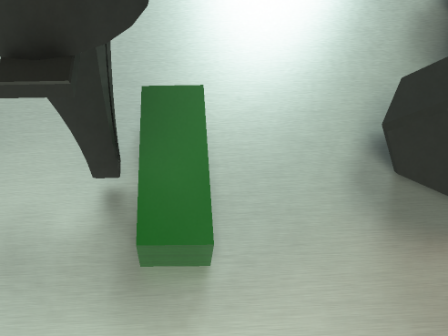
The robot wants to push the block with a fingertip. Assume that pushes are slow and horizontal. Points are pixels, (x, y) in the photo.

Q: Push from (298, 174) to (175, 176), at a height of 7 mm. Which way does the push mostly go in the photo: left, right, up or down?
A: left

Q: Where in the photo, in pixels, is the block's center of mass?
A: (173, 170)

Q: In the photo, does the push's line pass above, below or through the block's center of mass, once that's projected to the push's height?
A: Through it

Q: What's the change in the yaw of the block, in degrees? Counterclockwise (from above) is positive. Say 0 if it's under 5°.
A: 0
